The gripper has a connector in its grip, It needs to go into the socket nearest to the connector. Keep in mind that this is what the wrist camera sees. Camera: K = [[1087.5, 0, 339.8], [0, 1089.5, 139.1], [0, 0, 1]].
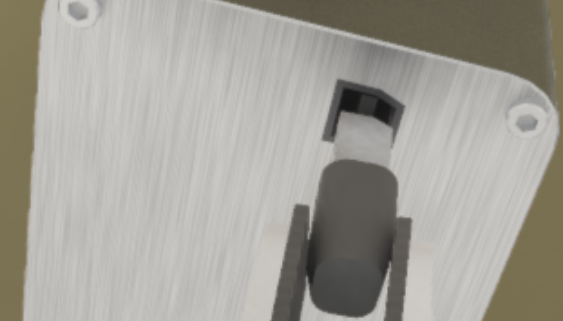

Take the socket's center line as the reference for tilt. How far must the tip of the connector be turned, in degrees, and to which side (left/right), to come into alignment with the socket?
2.0 degrees, right
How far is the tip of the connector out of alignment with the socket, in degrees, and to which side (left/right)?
2.0 degrees, left
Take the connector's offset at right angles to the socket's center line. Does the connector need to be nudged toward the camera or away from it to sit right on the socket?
Toward it
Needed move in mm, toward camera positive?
2 mm
